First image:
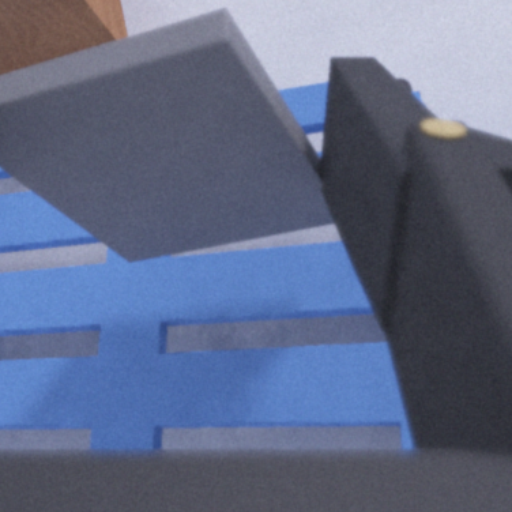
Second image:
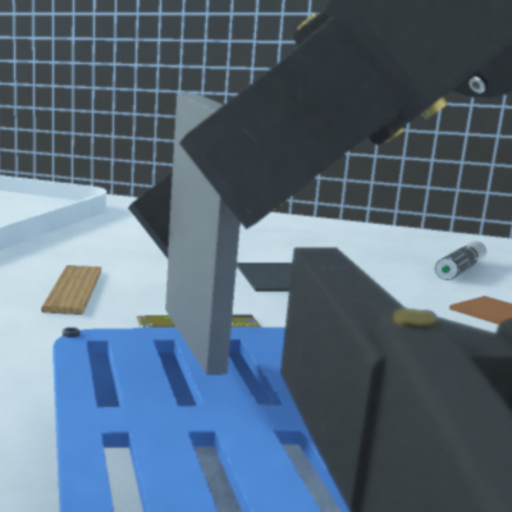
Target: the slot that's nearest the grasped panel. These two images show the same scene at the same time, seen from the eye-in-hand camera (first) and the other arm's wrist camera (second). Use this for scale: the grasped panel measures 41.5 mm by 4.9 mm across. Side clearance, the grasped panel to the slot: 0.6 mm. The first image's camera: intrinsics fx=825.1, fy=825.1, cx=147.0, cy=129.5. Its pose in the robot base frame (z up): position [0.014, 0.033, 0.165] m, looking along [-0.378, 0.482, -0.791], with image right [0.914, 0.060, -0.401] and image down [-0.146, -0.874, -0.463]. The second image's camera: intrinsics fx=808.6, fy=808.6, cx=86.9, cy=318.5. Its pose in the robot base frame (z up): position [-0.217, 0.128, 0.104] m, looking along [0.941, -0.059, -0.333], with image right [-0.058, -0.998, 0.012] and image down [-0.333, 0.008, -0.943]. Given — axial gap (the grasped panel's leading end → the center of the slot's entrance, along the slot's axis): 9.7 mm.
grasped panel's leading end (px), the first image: (232, 231)
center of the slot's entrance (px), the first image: (267, 232)
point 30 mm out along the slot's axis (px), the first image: (214, 164)
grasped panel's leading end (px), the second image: (193, 339)
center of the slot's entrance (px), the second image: (176, 369)
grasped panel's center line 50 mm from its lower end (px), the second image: (207, 136)
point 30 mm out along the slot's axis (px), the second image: (182, 256)
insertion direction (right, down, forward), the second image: [-0.01, 0.94, 0.33]
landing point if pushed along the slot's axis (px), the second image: (191, 375)
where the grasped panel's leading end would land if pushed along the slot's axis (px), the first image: (248, 249)

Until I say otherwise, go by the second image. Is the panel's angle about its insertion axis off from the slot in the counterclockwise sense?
Yes.

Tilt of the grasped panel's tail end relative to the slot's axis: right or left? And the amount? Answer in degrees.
right, 0.5°

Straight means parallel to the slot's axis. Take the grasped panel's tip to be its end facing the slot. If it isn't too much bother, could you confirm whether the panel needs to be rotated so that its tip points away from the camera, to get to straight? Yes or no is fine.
No

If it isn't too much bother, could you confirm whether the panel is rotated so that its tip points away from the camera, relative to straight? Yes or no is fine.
Yes

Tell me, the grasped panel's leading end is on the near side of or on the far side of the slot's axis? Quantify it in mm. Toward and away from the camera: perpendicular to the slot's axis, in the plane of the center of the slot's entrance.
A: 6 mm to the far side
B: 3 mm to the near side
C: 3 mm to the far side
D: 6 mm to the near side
B

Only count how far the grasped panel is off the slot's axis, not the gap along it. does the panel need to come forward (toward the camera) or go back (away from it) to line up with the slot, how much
back, 3 mm

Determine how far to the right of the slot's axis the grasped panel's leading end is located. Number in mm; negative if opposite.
4

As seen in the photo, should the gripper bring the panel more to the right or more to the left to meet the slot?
It should bring it more to the left.

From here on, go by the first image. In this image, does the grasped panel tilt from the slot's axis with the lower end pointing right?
yes
